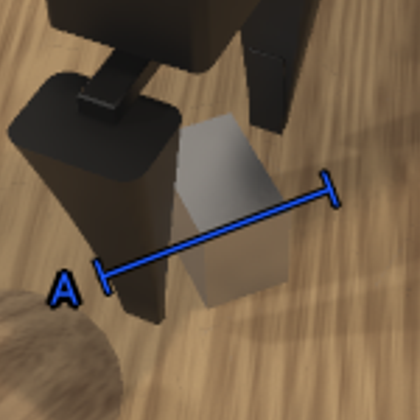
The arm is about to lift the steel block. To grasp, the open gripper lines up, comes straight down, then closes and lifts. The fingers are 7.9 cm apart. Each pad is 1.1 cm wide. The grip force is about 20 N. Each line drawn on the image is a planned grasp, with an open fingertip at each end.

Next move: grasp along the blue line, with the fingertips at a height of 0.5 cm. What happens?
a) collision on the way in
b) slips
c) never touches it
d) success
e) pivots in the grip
d
